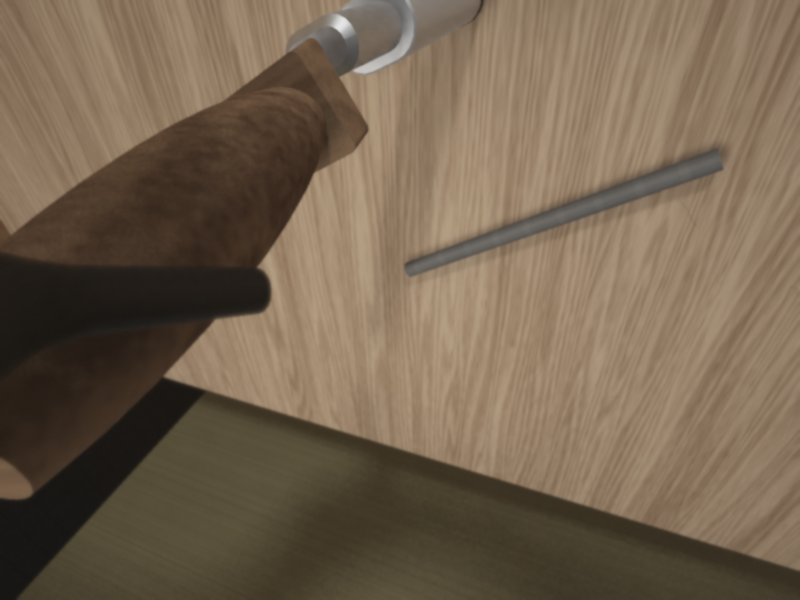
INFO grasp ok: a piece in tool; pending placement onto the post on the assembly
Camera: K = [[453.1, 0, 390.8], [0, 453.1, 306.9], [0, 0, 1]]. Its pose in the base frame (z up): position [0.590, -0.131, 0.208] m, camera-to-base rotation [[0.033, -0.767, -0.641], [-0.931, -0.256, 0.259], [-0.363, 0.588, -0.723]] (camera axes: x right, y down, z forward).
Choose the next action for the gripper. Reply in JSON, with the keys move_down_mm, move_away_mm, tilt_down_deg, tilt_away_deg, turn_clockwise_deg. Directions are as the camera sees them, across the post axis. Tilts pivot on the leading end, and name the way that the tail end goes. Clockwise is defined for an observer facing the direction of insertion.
{"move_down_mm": -8.6, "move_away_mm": 0.5, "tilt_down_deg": -7, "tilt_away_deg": 4, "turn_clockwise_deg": 5}

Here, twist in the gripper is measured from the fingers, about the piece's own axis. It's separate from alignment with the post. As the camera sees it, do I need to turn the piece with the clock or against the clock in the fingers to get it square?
with

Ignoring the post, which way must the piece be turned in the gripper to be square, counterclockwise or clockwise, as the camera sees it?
It must be turned clockwise in the gripper.

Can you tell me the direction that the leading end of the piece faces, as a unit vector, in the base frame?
[0.08, 0.12, -0.99]

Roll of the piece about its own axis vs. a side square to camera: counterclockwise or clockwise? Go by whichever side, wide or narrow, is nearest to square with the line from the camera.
Clockwise

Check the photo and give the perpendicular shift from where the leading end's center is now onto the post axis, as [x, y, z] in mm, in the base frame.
[7.5, 4.1, 0.0]

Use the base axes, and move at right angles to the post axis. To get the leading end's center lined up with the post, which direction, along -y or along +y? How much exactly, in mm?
4.1 mm +y

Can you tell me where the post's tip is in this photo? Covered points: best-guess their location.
(316, 54)

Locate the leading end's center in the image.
(294, 117)

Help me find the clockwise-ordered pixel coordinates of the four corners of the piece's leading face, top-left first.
(220, 104), (314, 34), (371, 130), (278, 181)

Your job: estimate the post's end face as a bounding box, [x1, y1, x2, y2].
[289, 27, 346, 79]

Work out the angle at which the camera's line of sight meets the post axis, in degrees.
31

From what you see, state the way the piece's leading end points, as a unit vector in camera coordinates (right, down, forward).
[0.25, -0.67, 0.69]

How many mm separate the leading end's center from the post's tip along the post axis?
18.0 mm

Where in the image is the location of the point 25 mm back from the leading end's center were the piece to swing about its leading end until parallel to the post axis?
(211, 162)
